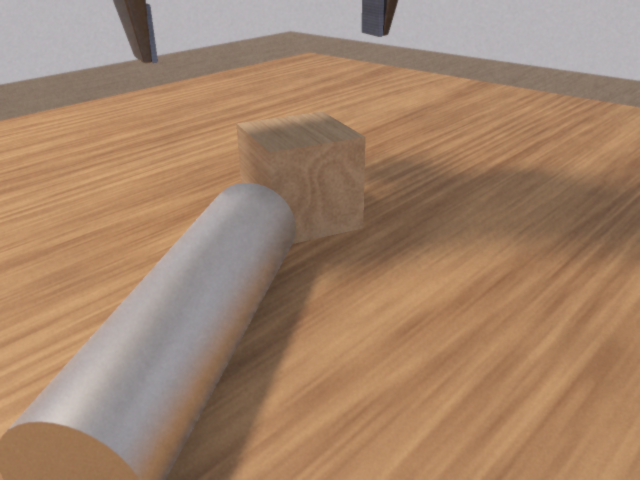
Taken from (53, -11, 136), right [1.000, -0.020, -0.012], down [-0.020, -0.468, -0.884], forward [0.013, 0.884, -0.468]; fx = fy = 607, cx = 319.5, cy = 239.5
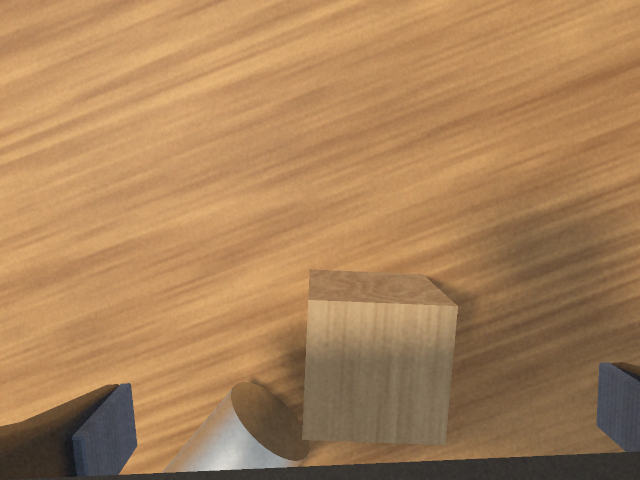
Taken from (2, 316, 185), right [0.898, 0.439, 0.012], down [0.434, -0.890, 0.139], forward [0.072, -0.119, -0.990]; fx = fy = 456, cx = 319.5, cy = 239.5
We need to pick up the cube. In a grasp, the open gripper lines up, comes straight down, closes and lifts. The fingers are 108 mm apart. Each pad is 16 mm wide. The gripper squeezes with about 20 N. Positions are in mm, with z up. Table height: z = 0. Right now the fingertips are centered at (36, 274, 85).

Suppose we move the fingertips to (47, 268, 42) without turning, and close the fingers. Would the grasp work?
Yes.

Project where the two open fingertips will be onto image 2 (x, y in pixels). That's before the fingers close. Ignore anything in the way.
(208, 377) and (536, 362)

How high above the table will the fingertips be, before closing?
42 mm

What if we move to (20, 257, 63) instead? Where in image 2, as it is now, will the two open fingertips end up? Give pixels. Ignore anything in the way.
(89, 402) and (469, 385)

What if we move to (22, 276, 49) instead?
(140, 331) and (491, 316)

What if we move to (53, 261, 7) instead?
(234, 360) and (498, 349)

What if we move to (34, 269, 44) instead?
(173, 358) and (507, 343)

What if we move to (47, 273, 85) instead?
(177, 435) and (634, 414)

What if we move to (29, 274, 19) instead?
(185, 316) and (473, 304)
